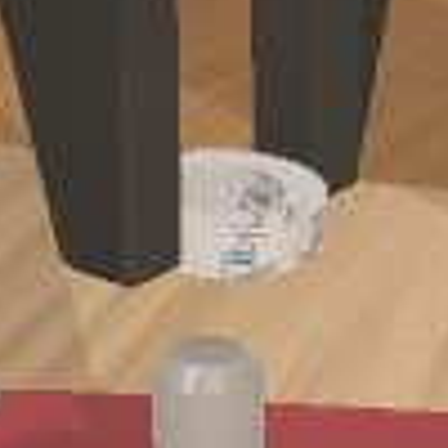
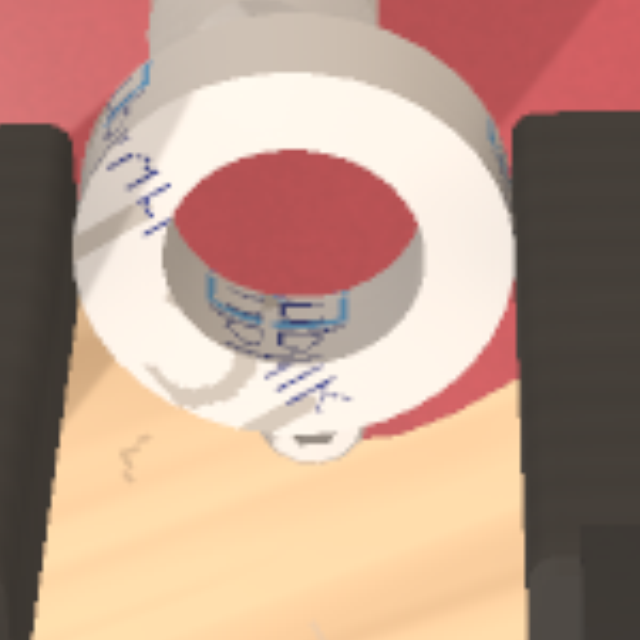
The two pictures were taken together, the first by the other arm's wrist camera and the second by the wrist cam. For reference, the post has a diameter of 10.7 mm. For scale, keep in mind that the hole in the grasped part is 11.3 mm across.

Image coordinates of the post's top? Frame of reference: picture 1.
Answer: (207, 350)
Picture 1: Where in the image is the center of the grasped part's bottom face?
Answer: (223, 238)
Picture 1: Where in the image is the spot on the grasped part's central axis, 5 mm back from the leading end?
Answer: (225, 189)
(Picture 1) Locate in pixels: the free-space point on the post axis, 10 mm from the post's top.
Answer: (206, 253)
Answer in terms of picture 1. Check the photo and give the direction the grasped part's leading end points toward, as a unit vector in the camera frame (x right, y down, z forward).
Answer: [-0.02, 0.92, 0.39]
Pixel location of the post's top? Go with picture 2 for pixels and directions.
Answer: (261, 62)
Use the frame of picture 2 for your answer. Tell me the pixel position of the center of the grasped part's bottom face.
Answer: (296, 193)
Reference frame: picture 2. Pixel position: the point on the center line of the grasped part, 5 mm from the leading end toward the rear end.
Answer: (294, 258)
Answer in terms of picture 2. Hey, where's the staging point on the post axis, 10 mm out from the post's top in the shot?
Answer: (253, 172)
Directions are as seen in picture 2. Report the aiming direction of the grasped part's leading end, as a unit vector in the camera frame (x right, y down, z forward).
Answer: [-0.01, -0.55, 0.83]
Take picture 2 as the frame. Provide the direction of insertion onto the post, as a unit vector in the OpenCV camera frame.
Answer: [-0.01, -0.51, 0.86]
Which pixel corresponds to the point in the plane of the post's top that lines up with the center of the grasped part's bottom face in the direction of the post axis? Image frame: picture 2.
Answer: (303, 70)
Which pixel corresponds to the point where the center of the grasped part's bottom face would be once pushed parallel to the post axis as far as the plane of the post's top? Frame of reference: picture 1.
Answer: (224, 345)
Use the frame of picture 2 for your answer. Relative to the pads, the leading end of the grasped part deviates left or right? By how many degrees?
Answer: 0°
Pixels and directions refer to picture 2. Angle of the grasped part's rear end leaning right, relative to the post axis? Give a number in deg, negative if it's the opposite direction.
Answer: 0
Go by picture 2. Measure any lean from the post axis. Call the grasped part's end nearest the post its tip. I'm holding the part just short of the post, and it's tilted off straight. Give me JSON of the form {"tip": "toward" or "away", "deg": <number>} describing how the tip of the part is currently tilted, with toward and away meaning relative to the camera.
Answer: {"tip": "toward", "deg": 3}
